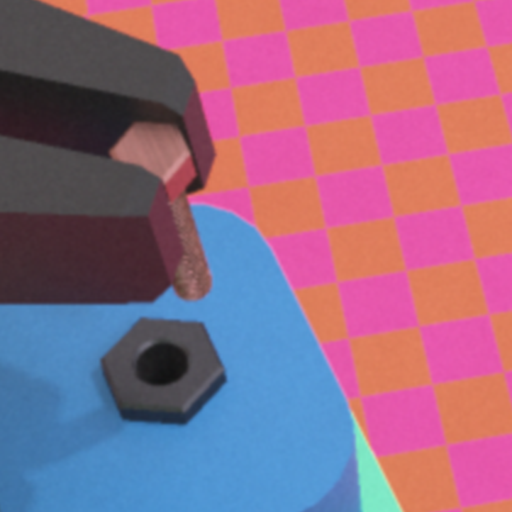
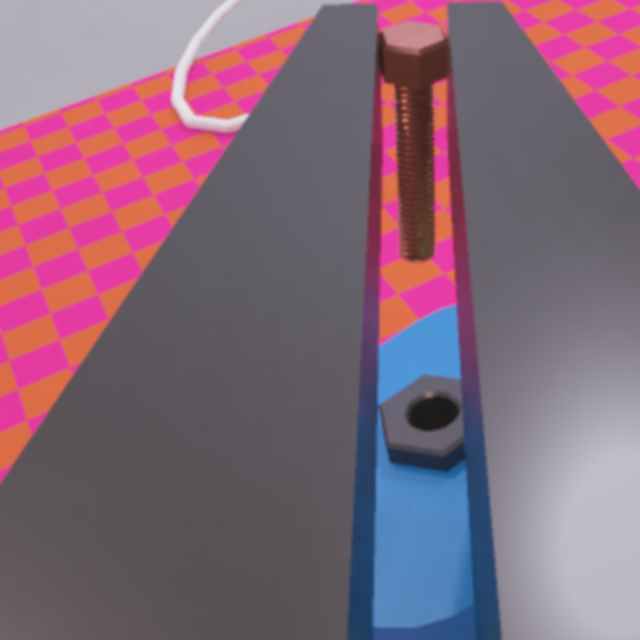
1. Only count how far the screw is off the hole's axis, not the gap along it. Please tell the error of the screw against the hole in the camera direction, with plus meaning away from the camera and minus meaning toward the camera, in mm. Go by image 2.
+5.5 mm
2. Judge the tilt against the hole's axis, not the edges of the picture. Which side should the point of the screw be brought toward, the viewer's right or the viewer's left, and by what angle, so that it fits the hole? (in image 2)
The viewer's right, 9°
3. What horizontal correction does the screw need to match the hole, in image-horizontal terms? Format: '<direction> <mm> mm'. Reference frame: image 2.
left 2.1 mm
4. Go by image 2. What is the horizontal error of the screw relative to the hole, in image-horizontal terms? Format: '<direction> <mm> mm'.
right 2.1 mm
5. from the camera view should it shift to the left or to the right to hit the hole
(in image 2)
to the left
